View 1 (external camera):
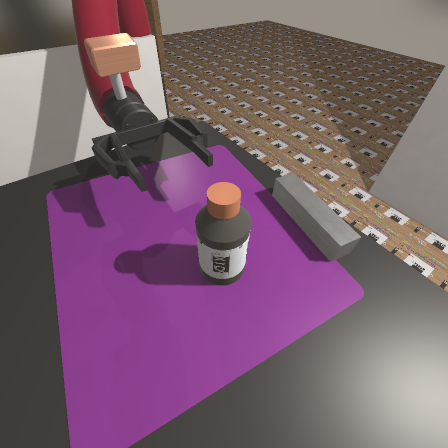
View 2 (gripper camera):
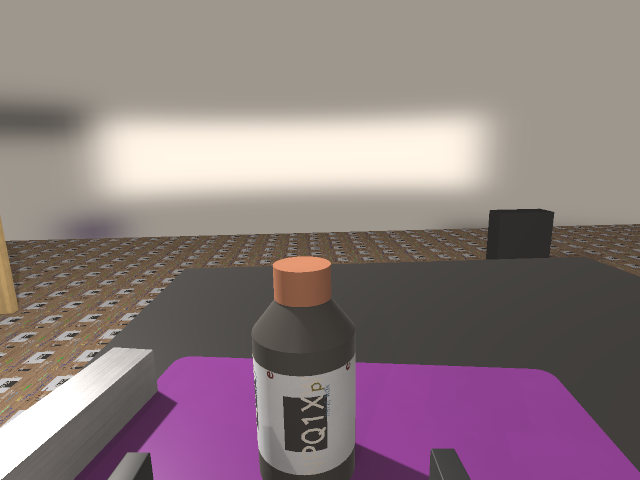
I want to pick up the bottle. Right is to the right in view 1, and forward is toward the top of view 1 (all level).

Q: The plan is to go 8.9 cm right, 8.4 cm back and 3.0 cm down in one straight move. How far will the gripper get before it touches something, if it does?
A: About 7.9 cm
